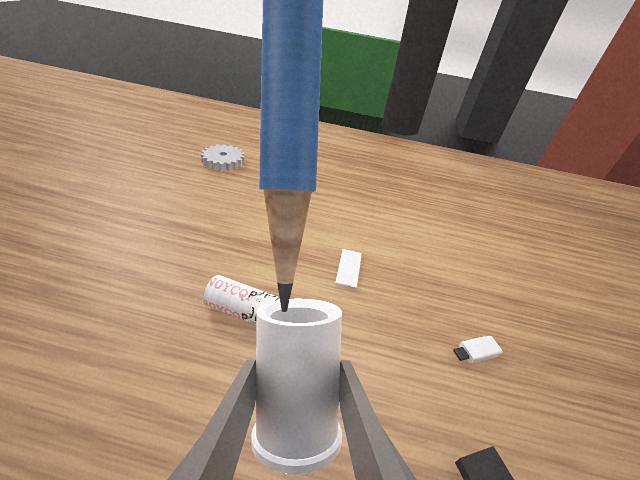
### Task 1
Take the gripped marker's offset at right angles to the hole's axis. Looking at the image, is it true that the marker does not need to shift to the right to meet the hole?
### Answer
No
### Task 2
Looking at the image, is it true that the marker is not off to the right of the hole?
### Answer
Yes
